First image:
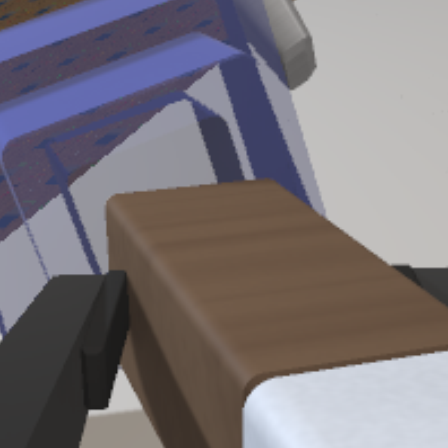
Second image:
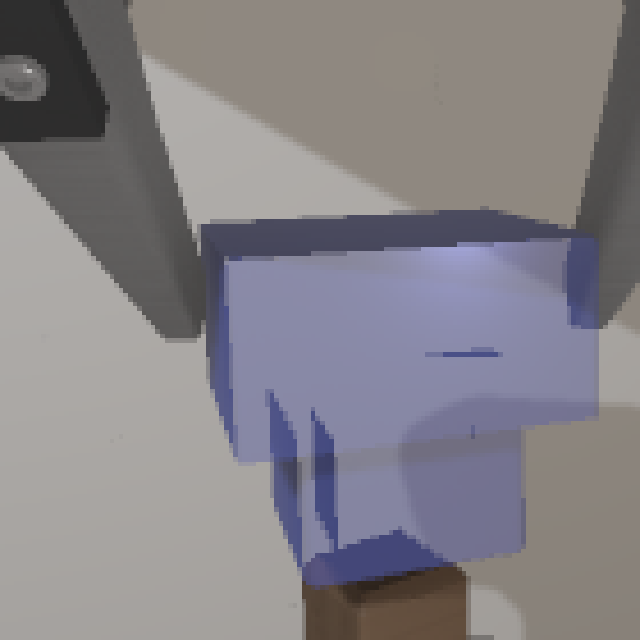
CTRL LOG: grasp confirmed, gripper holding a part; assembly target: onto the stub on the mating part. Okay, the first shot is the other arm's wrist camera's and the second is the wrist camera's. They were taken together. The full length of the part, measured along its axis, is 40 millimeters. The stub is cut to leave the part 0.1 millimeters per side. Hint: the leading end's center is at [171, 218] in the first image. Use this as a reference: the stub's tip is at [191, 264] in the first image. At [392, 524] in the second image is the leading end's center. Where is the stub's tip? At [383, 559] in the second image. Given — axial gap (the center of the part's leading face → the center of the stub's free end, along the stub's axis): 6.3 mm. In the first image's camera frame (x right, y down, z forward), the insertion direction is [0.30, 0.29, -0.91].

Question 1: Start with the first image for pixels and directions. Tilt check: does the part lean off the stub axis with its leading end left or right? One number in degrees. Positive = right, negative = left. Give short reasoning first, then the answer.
Leading end at [171, 218]
30 mm back along its center line: [114, 156]
If it were straight, that would be at [115, 157]
The difference has a component of 0.8 px left
At about 7.59 px/mm, that's 0.8 / 7.59 = 0.1 mm
Its tail end leans asin(0.1 / 30) = 0° that way
=> 0
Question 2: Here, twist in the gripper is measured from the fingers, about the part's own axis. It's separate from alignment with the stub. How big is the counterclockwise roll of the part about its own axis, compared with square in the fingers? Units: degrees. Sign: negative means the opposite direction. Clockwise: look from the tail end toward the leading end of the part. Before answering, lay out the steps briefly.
Across its leading end, its midline runs from [46, 269] to [291, 170]
Square in the fingers, that would run from [62, 297] to [278, 141]
So it's rolled about 15° counterclockwise
=> 15
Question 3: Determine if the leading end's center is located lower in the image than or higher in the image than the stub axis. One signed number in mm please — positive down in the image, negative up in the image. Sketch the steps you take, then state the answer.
Leading end at [171, 218], stub at [191, 264]
Gap along the axis ≈ 6.3 mm
Pushed straight on, it lands at [186, 235]
Its miss has a component of 29.3 px up in the image
Scale that way ≈ 9.31 px/mm
Offset = 29.3 / 9.31 = 3.1 mm
=> -3.1
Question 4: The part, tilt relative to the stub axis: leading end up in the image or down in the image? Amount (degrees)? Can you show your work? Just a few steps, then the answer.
Leading end at [171, 218]
30 mm back along its center line: [114, 156]
If it were straight, that would be at [115, 157]
The difference has a component of 0.5 px up in the image
At about 7.47 px/mm, that's 0.5 / 7.47 = 0.1 mm
Its tail end leans asin(0.1 / 30) = 0° that way
=> 0°
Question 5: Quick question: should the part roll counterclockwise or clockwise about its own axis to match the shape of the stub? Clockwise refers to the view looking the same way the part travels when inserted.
Counterclockwise
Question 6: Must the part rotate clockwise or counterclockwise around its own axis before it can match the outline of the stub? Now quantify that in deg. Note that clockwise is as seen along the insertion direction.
Counterclockwise, 16°
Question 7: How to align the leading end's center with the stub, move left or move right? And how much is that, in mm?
Right, 0.4 mm
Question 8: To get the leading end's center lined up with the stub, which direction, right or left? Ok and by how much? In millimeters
Right, 0.4 mm
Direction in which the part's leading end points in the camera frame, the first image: [0.30, 0.29, -0.91]
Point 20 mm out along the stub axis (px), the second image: [379, 421]
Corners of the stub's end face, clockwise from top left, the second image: [311, 554], [400, 527], [457, 563], [364, 595]
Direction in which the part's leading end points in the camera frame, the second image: [0.02, 0.99, 0.17]
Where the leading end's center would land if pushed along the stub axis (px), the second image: [393, 568]
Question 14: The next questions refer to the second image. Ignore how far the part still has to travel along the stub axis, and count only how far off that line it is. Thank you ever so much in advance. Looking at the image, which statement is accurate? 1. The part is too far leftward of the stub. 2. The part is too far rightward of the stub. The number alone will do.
2
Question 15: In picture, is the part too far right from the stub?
Yes
